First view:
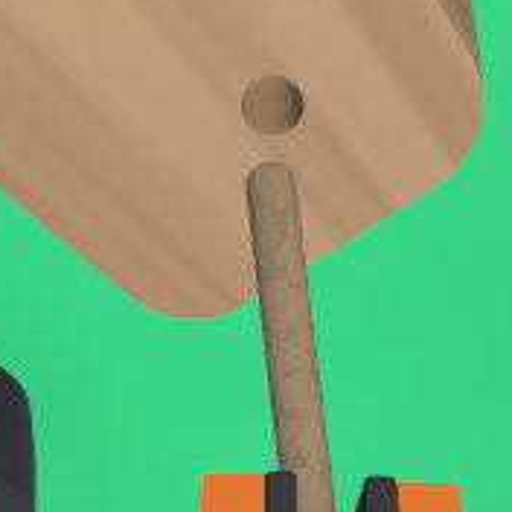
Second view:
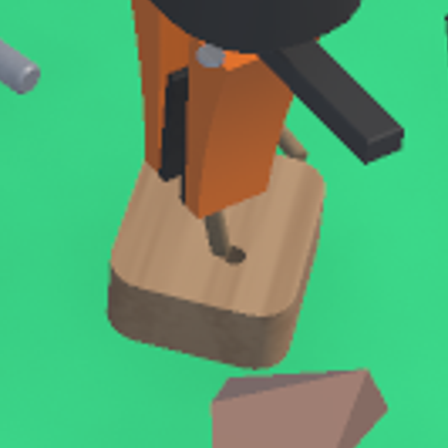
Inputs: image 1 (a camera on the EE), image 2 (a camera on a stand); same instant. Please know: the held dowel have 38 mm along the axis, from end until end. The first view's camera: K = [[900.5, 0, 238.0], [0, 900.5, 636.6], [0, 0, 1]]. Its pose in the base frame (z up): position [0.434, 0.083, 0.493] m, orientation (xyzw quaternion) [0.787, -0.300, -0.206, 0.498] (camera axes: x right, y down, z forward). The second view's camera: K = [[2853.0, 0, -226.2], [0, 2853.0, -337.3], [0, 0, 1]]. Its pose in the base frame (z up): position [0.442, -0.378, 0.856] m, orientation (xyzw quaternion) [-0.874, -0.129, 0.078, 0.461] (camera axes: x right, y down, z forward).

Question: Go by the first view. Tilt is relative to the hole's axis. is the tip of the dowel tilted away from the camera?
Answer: no
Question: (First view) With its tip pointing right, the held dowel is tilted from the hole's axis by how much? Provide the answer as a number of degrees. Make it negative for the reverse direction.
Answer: -7
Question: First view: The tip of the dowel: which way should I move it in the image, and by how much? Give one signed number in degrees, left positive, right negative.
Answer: -7°
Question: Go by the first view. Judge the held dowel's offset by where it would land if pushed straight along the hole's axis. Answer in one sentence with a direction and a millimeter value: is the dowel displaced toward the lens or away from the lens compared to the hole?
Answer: It is displaced 4 mm away from the lens.
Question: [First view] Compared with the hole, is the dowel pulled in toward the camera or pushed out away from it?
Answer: Pushed out
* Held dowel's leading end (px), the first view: (269, 175)
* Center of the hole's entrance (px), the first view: (272, 106)
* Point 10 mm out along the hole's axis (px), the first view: (271, 191)
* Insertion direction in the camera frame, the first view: [0.02, -0.91, 0.42]
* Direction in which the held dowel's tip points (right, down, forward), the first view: [-0.11, -0.99, 0.12]
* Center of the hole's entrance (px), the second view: (233, 255)
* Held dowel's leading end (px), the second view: (220, 248)
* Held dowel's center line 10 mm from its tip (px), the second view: (215, 225)
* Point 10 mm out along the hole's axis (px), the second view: (236, 220)
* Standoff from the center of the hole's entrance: 4 mm
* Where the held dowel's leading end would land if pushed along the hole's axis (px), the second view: (219, 261)
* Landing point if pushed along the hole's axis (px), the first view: (270, 145)
